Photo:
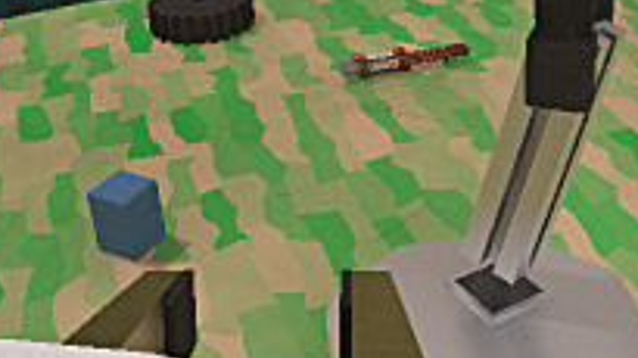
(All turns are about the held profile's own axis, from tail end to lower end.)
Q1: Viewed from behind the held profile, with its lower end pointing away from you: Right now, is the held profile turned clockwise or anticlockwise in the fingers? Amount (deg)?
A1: 16.4° clockwise
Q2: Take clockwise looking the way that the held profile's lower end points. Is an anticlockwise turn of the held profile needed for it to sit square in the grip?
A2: Yes
